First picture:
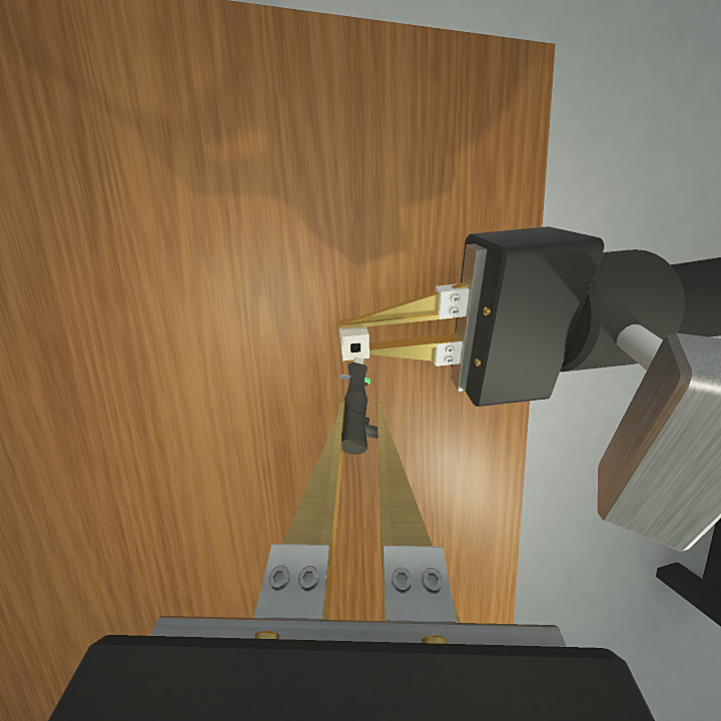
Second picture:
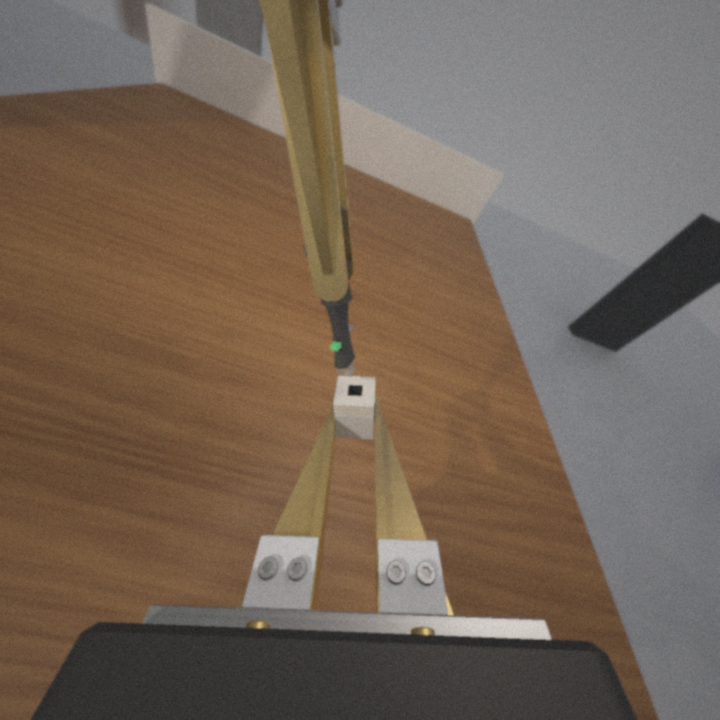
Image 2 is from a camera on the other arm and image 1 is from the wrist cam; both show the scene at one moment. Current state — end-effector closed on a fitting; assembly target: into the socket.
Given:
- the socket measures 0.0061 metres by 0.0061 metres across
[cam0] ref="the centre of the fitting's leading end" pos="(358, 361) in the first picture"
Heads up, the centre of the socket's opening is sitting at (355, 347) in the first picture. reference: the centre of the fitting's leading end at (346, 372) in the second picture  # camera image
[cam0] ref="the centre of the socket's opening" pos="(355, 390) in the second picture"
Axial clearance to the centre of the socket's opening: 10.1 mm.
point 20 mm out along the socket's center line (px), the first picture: (360, 366)
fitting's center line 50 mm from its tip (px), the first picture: (354, 431)
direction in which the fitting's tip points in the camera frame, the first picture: [0.02, -0.61, 0.79]
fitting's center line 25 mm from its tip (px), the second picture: (338, 314)
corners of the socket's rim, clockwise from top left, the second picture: (348, 384), (362, 385), (362, 396), (347, 395)
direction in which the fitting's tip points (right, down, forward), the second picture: [0.09, 0.84, 0.53]
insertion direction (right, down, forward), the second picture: [0.01, 0.74, 0.67]
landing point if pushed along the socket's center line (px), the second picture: (347, 389)
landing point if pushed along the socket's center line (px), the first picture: (355, 352)
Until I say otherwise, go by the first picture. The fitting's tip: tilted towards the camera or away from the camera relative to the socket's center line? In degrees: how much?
towards, 3°
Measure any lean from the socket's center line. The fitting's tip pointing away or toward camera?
toward
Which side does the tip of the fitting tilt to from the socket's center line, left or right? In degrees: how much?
right, 10°
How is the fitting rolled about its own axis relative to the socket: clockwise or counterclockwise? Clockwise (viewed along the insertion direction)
clockwise
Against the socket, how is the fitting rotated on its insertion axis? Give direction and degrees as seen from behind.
Clockwise 17°
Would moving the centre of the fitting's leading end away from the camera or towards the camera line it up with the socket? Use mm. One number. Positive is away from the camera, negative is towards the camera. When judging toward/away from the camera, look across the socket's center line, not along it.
-3.2
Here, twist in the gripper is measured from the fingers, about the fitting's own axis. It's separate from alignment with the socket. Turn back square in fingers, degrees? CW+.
-17°
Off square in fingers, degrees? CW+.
+17°
